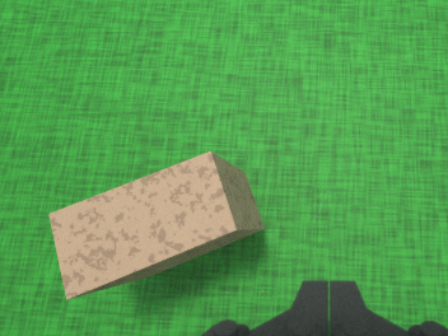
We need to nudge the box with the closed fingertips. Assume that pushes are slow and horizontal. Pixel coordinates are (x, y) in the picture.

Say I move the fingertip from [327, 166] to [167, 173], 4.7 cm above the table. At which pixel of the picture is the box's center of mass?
[175, 222]

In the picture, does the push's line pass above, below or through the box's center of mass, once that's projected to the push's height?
Above it

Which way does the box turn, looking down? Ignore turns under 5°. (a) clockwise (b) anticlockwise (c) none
b
